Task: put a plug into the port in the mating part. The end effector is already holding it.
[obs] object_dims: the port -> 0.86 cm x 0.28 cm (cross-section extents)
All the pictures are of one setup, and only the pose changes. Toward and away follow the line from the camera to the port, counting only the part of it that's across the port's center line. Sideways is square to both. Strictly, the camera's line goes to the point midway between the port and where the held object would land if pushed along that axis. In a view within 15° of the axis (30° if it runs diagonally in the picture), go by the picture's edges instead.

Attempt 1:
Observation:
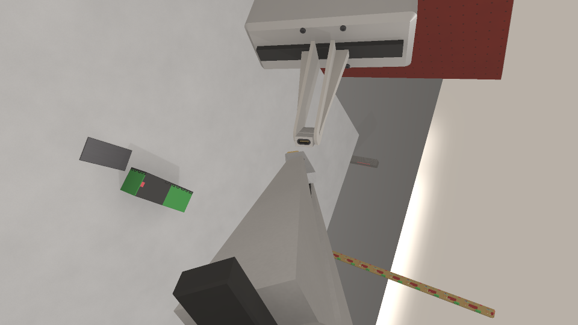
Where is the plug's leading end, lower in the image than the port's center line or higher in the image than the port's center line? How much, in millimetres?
Higher, 2 mm
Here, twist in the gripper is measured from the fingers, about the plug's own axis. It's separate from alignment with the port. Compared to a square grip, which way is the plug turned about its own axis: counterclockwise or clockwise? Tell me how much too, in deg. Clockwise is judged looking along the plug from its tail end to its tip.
Clockwise, 18°
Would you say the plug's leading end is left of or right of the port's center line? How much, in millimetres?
0 mm
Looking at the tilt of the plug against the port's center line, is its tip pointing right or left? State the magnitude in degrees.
Left, 28°

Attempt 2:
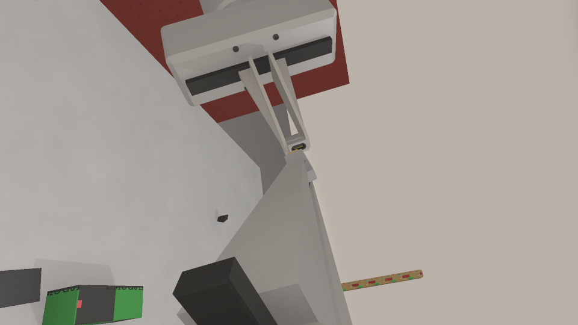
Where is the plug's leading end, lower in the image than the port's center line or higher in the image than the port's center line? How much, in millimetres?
Lower, 2 mm
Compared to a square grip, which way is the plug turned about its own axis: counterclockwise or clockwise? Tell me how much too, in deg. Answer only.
0°
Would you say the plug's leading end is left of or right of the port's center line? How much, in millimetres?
Left, 5 mm
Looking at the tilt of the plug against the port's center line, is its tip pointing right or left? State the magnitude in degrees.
Right, 2°

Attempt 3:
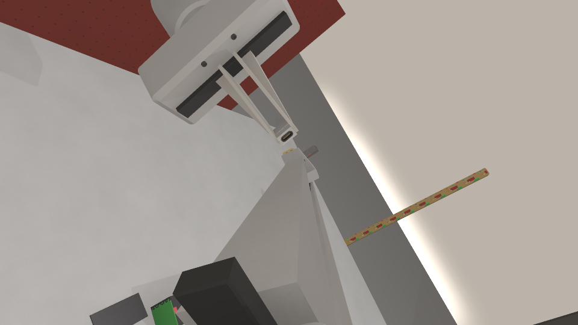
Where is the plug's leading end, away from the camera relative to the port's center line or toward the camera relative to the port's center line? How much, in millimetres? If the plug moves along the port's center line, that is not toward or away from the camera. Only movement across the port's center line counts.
Away, 1 mm
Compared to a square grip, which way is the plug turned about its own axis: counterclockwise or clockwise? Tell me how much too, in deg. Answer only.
0°
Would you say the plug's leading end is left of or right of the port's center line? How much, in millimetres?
Left, 4 mm
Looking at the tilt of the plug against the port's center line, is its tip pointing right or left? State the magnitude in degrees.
Left, 4°

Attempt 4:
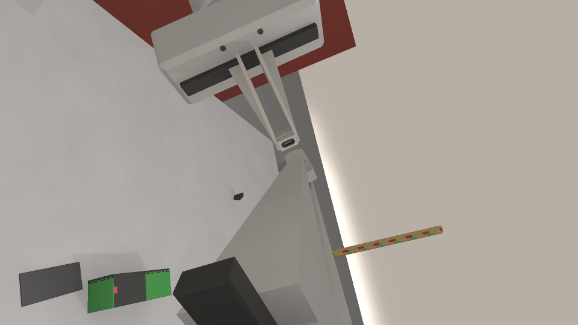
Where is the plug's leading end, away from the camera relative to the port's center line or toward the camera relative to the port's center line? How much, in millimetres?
0 mm
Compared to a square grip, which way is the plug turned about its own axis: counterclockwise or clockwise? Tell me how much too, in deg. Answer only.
0°
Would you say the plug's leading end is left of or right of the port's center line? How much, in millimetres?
0 mm
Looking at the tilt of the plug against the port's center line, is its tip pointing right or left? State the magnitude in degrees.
0°

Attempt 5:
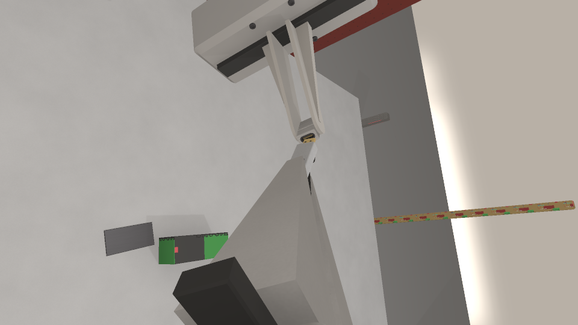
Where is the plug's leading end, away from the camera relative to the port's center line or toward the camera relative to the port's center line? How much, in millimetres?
Toward, 1 mm
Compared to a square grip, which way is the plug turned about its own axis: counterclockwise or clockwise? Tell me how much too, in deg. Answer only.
Clockwise, 2°
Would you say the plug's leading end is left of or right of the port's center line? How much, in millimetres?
Right, 2 mm
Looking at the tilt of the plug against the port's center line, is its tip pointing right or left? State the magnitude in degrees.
Right, 6°

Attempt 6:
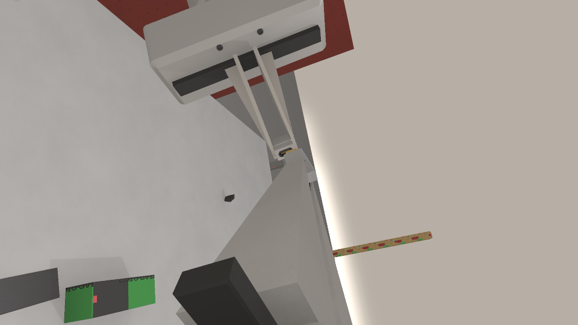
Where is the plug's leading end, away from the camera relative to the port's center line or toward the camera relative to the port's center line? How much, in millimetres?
Toward, 1 mm
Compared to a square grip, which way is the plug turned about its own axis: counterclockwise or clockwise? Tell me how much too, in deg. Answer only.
Clockwise, 3°
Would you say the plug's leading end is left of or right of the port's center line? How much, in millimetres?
Right, 4 mm
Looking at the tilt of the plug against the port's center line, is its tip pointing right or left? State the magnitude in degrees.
0°

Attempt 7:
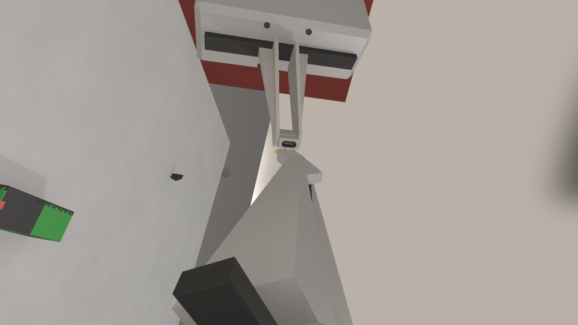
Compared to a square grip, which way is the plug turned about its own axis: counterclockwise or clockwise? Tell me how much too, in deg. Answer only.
Clockwise, 25°
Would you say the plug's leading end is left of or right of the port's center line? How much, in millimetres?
Left, 7 mm
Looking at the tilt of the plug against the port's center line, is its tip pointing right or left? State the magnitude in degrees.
Left, 15°

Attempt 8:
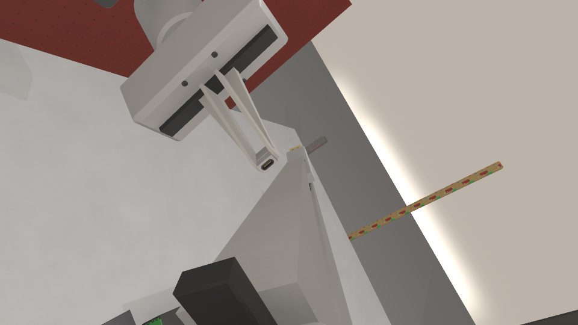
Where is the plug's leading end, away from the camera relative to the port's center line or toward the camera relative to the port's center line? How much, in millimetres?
Toward, 9 mm
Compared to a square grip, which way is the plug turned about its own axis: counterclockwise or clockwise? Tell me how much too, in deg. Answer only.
0°
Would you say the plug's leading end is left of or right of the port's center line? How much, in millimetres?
Right, 21 mm
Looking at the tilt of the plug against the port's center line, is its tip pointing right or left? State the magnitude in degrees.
Right, 4°
